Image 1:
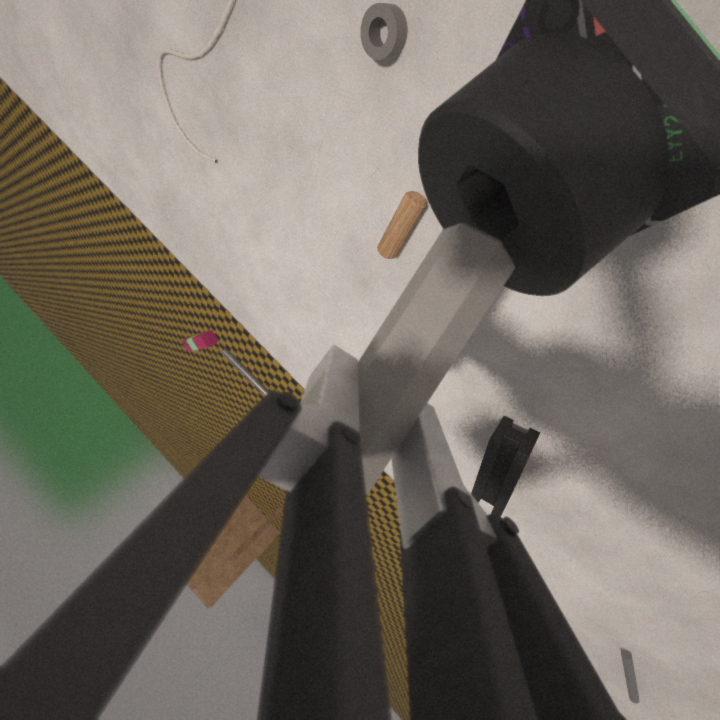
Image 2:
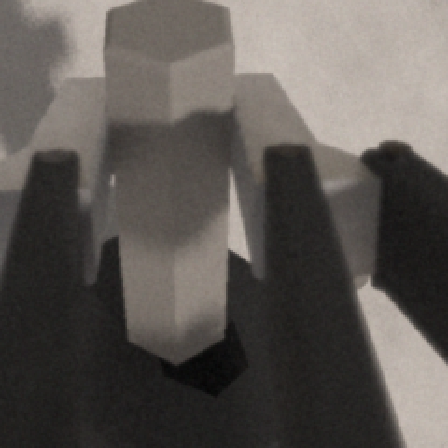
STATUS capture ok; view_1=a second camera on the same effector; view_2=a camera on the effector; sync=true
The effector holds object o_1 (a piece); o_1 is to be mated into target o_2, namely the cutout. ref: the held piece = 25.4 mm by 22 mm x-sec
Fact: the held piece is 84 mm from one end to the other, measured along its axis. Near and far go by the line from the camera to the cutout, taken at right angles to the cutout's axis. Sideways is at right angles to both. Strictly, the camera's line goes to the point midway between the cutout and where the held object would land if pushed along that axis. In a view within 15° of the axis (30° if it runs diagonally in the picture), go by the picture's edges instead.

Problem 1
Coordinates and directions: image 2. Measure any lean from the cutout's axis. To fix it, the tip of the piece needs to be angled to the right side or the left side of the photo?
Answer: It needs to be angled to the left side.
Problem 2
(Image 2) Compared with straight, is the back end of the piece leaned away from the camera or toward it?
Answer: Toward the camera
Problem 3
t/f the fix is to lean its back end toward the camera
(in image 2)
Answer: false
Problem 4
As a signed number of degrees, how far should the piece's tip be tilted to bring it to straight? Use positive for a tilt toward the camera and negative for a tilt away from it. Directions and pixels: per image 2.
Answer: +8°
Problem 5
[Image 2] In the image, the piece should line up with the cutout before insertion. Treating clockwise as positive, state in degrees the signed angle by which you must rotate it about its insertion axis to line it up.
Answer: -14°
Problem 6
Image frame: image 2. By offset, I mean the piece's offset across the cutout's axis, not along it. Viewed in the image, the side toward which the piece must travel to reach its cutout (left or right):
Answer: Right
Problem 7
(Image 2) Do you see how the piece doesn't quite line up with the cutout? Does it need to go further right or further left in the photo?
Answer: It needs to go further right.
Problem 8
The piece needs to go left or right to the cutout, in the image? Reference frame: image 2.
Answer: Right
